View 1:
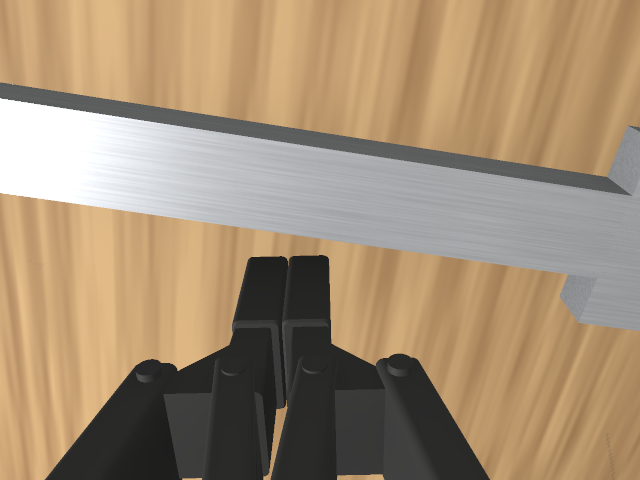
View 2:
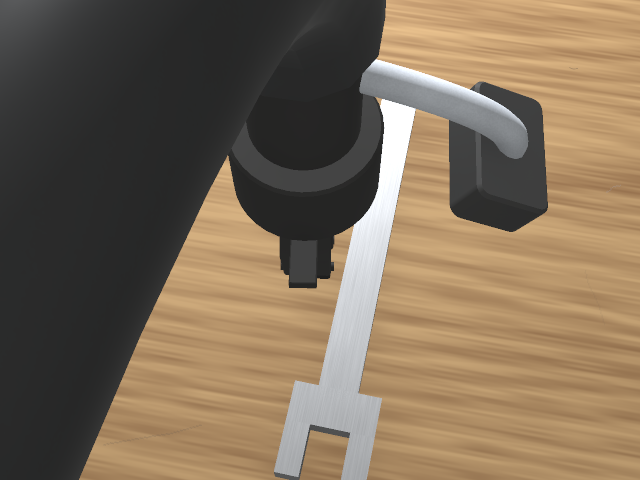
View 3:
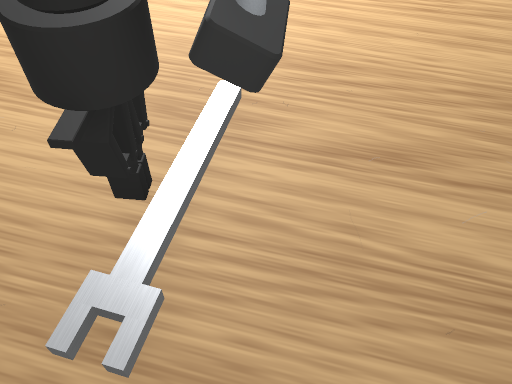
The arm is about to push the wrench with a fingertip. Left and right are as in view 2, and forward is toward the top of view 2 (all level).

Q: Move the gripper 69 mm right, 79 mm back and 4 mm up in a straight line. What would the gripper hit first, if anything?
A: The wrench
